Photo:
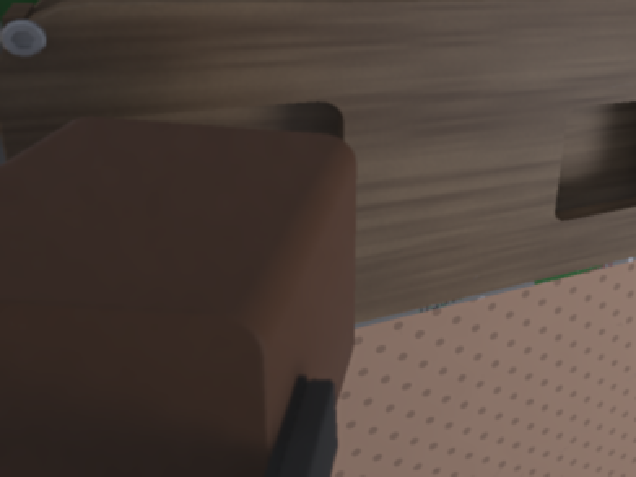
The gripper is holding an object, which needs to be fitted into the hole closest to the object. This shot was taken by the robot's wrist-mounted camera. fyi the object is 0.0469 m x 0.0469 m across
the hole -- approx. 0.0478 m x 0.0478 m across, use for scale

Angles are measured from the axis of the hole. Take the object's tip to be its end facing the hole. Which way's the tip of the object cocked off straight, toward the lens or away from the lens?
Away

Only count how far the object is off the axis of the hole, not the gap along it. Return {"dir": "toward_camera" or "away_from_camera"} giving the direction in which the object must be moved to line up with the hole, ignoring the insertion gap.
{"dir": "away_from_camera"}

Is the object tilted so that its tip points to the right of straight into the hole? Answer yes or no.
yes

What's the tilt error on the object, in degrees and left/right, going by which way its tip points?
26° right

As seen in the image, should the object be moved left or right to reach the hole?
Right
